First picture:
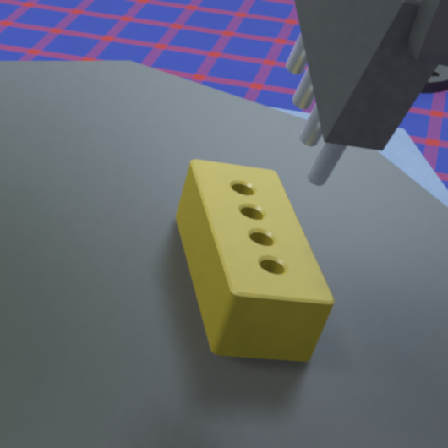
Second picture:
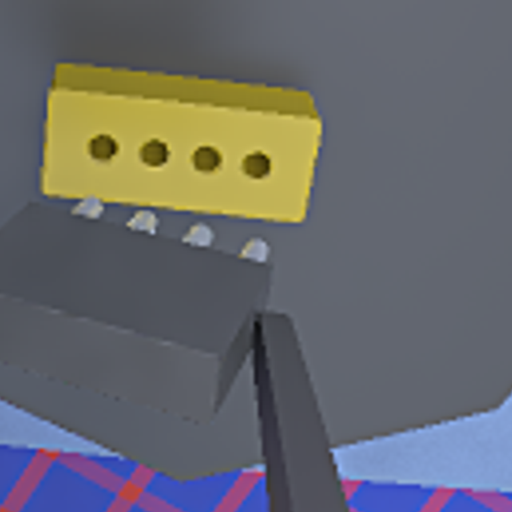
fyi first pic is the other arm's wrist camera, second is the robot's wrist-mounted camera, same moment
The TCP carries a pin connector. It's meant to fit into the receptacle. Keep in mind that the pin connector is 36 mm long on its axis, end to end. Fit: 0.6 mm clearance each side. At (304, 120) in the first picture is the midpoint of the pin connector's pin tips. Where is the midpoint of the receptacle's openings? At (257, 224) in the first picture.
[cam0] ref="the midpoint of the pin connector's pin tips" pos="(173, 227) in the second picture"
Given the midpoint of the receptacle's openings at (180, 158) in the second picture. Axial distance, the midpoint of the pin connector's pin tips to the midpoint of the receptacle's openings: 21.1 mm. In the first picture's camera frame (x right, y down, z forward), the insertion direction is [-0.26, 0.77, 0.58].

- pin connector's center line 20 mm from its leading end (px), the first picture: (356, 22)
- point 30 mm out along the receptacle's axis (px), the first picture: (311, 63)
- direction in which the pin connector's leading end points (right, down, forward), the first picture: [-0.30, 0.53, 0.79]
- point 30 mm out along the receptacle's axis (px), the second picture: (186, 248)
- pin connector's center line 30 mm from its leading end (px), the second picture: (95, 326)
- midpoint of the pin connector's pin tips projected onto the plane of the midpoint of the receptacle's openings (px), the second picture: (170, 166)
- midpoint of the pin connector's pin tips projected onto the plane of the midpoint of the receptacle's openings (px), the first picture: (267, 229)

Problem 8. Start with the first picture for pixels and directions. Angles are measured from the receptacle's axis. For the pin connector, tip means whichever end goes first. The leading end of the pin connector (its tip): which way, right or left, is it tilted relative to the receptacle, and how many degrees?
Left, 7°

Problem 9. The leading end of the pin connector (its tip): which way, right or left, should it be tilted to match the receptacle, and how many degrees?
Right, 7°

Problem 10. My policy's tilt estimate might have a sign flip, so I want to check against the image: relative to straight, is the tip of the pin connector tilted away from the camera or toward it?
The tip is tilted away from the camera.

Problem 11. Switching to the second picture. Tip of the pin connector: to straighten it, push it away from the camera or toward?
Toward

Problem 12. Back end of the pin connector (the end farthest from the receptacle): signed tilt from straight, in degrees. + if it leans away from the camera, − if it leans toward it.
-4°

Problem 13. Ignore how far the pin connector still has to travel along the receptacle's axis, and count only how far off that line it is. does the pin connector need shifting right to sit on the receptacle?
yes

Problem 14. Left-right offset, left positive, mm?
2 mm
